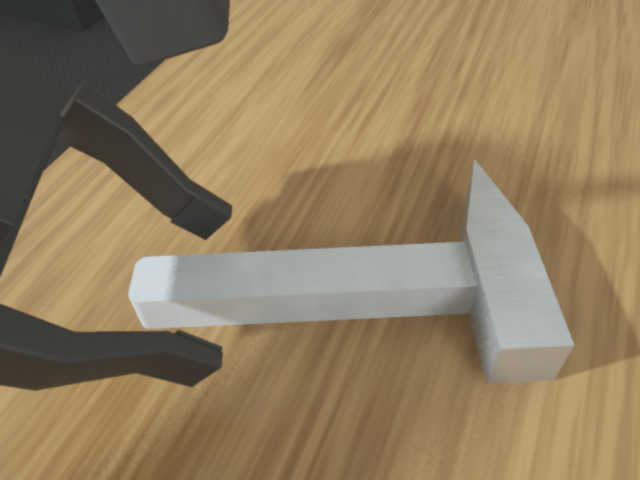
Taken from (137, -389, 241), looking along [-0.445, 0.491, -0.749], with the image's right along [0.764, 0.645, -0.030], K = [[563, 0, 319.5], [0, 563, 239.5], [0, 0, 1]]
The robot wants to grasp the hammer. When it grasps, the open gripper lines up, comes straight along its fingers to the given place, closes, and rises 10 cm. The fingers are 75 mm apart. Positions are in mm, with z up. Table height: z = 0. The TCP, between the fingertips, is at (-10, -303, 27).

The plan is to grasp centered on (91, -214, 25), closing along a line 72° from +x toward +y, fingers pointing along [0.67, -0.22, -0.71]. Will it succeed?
No
